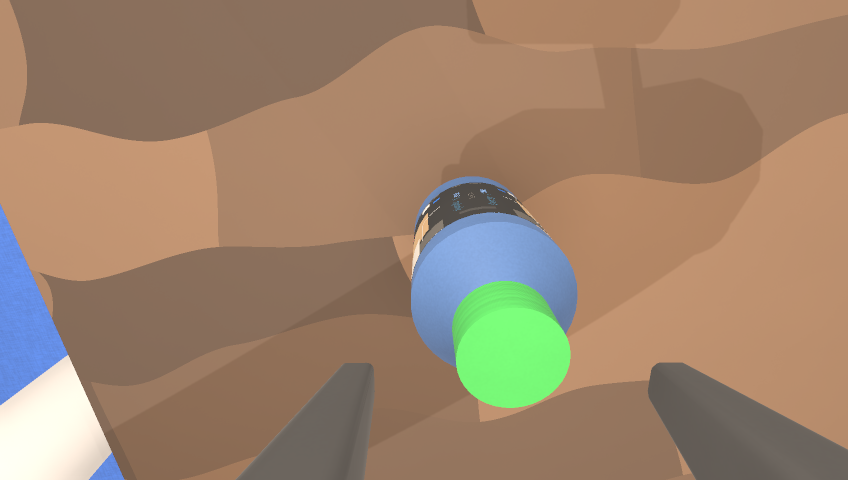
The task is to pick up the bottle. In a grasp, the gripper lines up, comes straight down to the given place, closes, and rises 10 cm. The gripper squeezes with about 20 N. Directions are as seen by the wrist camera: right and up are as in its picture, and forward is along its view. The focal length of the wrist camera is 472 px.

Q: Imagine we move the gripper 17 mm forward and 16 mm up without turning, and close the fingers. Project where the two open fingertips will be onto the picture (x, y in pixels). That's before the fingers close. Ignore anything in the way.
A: (382, 303) and (621, 303)

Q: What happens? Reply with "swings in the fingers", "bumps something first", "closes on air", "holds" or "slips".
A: holds

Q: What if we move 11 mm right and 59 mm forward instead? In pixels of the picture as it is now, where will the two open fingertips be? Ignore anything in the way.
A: (421, 333) and (603, 332)
